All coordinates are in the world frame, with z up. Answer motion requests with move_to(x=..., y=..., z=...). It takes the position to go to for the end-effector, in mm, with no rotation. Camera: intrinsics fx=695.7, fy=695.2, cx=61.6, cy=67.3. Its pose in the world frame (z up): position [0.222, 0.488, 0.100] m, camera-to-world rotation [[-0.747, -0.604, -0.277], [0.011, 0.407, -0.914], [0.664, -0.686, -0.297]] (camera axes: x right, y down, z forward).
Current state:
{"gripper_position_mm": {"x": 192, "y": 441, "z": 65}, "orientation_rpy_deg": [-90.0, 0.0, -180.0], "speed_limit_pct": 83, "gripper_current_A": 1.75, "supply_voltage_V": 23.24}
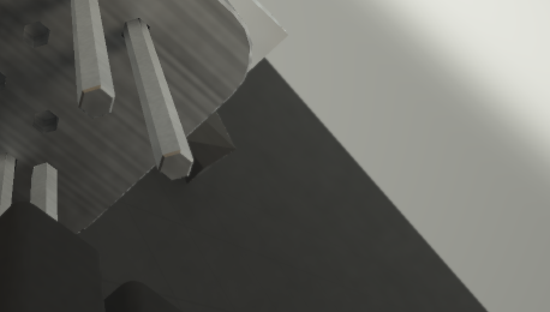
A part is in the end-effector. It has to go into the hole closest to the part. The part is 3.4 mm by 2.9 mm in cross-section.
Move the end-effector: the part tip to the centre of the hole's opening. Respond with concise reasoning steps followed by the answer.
Now at {"x": 192, "y": 441, "z": 65}
Move by {"x": 0, "y": -13, "z": 0}
x: 192 + 0 = 192
y: 441 - 13 = 428
z: 65 + 0 = 65
Final answer: move_to(x=192, y=428, z=65)

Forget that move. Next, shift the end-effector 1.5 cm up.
move_to(x=192, y=441, z=80)
